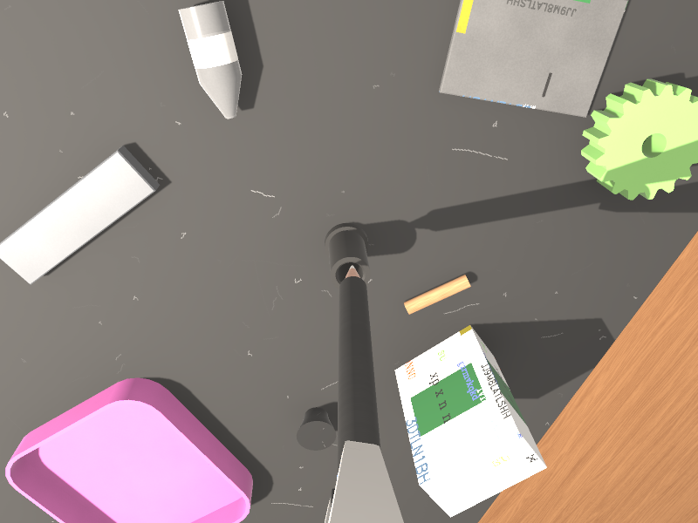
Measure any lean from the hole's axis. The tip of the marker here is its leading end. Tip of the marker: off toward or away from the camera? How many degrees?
Away, 3°

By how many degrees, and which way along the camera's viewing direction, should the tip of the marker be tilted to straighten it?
3° toward the camera

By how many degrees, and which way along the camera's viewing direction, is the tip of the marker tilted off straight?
3° away from the camera

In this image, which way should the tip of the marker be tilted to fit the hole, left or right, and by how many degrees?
Left, 3 degrees

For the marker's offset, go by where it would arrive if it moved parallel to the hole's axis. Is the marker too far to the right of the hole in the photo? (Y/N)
Y

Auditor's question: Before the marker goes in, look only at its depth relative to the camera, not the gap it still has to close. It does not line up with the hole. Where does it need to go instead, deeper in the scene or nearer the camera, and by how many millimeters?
Deeper in the scene, 5.6 mm

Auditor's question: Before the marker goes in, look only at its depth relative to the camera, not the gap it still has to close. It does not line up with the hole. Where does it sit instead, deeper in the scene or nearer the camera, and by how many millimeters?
Nearer the camera, 5.6 mm

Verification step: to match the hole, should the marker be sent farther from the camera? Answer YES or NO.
YES
